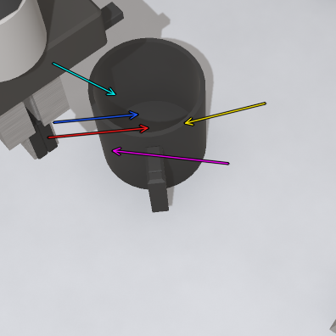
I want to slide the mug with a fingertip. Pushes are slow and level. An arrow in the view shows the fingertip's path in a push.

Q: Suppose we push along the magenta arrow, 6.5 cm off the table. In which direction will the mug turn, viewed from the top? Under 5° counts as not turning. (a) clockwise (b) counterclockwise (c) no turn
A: a
